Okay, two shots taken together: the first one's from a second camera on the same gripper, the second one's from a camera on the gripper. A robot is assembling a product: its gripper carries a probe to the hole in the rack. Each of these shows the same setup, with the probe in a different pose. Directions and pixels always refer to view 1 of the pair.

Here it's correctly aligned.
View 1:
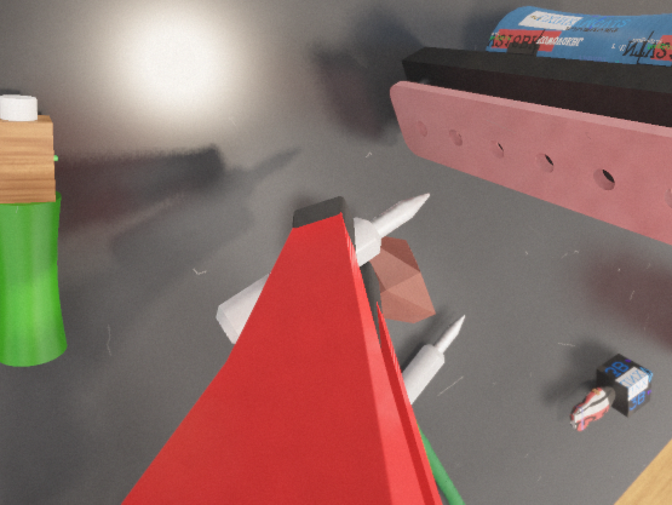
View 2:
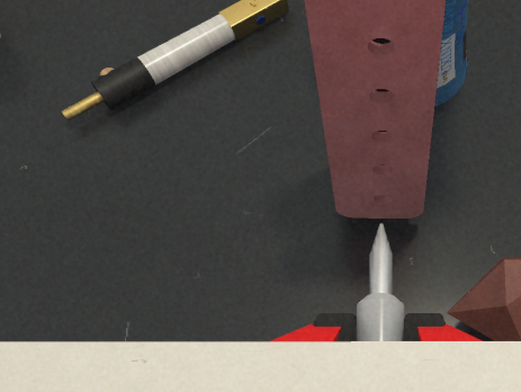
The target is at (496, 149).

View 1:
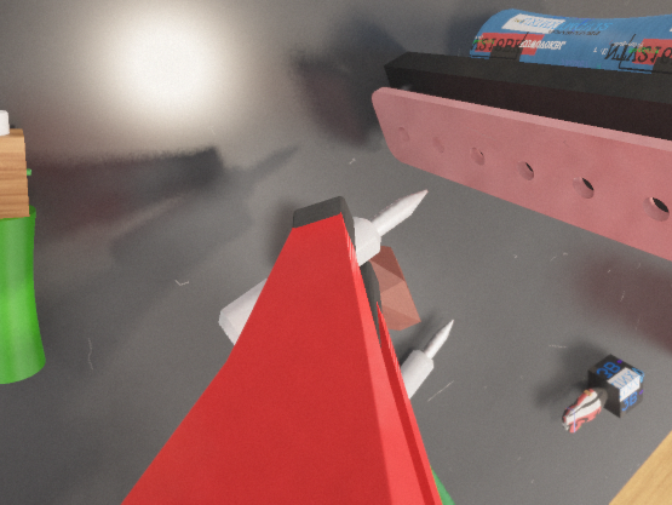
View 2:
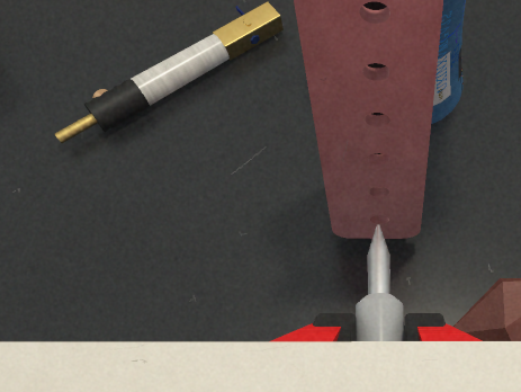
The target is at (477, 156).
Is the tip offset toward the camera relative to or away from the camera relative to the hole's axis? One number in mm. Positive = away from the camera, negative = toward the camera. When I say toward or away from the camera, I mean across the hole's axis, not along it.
0.1
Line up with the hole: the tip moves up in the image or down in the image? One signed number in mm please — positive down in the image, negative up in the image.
0.1
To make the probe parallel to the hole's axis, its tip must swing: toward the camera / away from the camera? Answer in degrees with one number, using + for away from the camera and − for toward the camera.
0
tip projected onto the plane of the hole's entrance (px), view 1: (477, 156)
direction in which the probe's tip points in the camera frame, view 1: [0.78, -0.54, 0.30]

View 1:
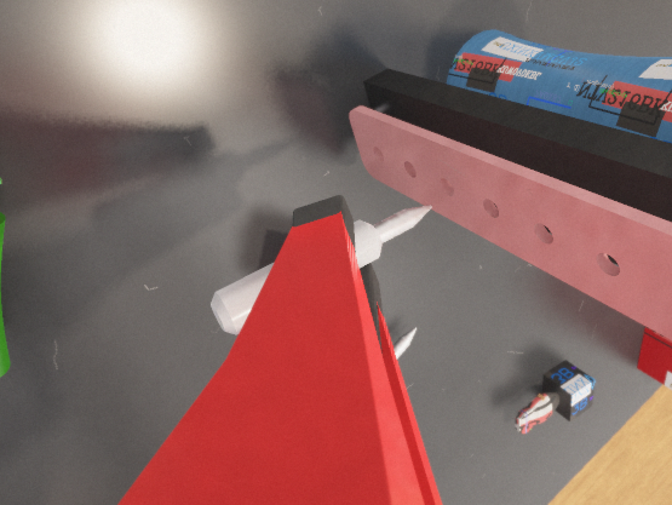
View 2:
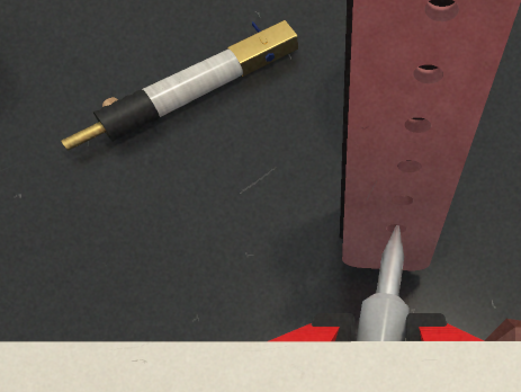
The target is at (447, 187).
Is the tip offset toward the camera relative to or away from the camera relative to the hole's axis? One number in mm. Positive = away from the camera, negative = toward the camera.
-4.8
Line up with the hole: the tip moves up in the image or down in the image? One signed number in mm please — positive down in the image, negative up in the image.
-2.1
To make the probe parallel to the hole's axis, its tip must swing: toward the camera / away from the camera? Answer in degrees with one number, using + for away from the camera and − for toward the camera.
-4
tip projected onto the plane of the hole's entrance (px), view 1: (458, 188)
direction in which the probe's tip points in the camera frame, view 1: [0.84, -0.41, 0.37]

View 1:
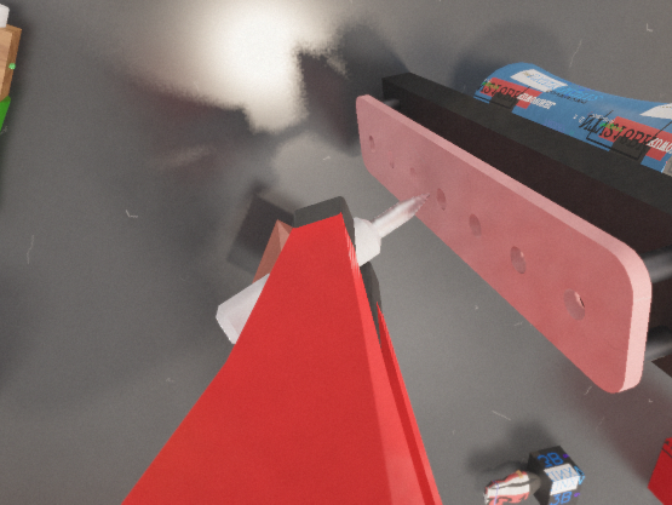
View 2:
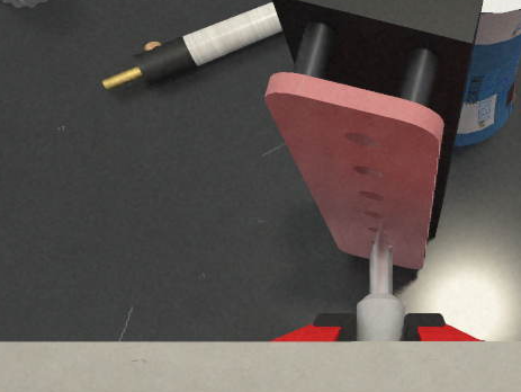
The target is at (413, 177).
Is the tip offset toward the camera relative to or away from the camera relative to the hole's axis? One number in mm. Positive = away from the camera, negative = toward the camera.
-9.0
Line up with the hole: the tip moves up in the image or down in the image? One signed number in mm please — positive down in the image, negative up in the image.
-5.5
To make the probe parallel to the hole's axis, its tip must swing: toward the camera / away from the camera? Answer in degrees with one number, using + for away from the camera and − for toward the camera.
-6
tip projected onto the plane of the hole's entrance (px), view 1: (430, 193)
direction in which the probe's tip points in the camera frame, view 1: [0.81, -0.52, 0.29]

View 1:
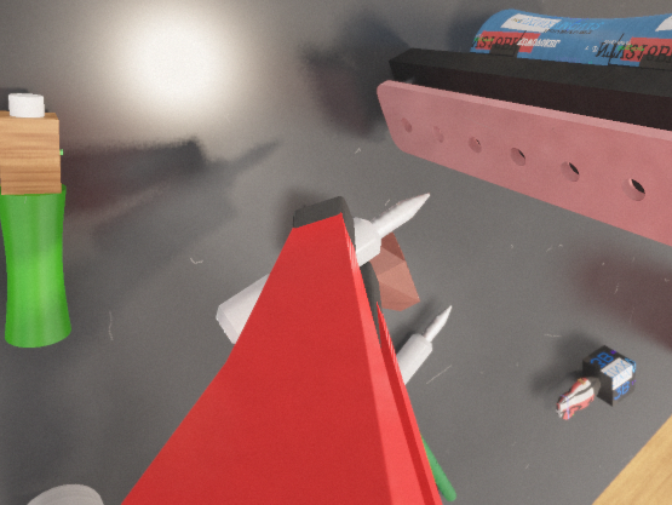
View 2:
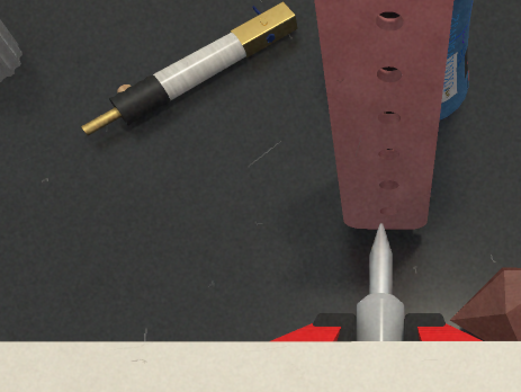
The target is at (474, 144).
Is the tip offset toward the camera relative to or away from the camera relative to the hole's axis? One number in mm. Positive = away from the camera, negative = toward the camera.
-10.2
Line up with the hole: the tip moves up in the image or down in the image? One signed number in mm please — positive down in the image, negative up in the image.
-4.6
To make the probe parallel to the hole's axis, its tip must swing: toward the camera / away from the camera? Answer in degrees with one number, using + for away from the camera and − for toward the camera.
0
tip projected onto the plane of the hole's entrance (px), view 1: (499, 147)
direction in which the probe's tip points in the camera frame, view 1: [0.81, -0.52, 0.29]
